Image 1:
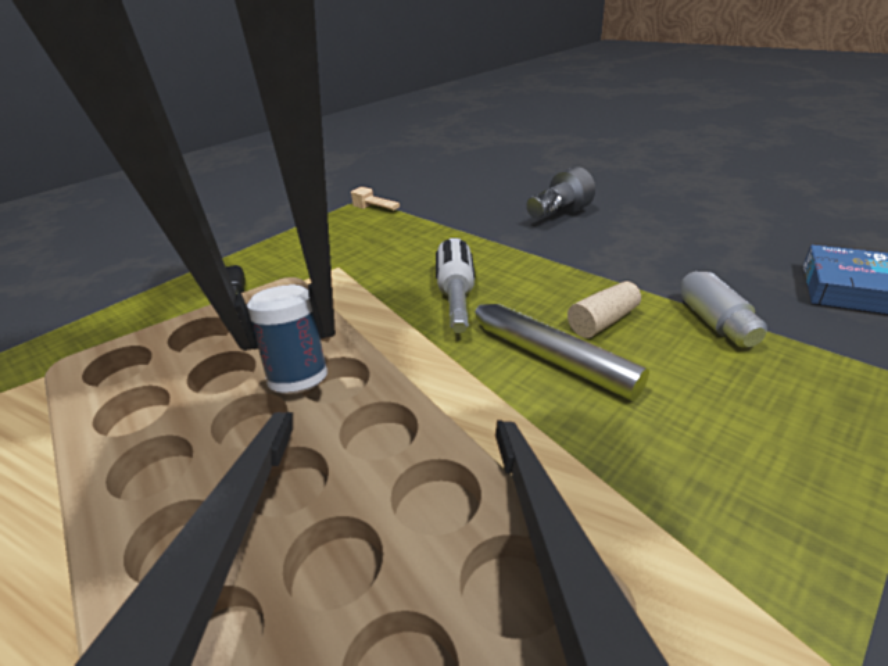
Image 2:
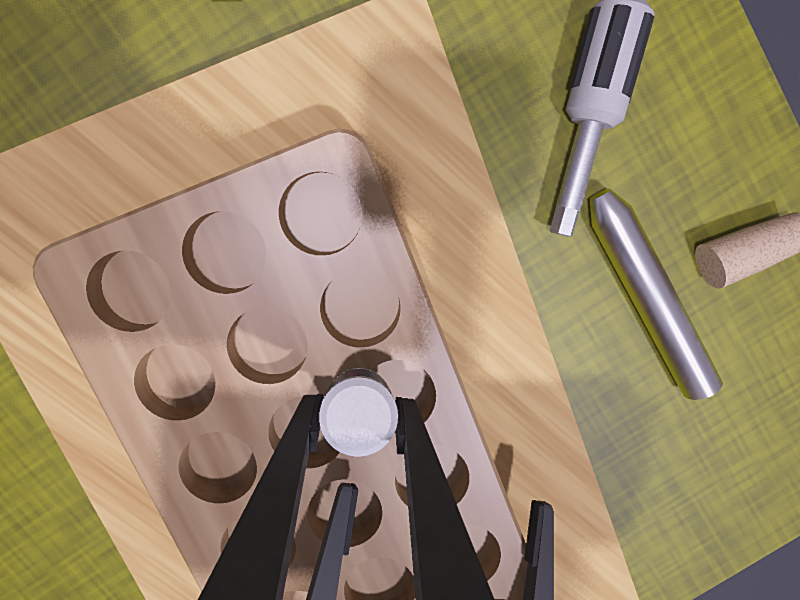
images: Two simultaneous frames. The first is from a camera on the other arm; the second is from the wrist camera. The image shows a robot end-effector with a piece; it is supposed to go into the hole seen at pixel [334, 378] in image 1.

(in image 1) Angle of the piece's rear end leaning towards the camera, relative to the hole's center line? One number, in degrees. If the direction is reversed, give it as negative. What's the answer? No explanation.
-13

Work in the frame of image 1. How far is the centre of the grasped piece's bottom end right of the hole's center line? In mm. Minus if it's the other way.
-12.9
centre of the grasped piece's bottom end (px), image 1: [298, 381]
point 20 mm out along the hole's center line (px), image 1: [324, 335]
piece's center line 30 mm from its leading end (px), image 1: [281, 305]
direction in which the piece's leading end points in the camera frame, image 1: [0.10, 0.92, 0.38]
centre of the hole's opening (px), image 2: [397, 397]
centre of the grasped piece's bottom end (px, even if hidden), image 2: [358, 400]
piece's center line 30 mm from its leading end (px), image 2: [358, 415]
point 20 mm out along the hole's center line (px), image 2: [400, 420]
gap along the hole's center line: 2.1 mm
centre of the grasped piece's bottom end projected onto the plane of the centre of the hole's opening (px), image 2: [358, 397]
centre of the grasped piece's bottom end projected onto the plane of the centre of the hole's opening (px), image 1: [299, 386]
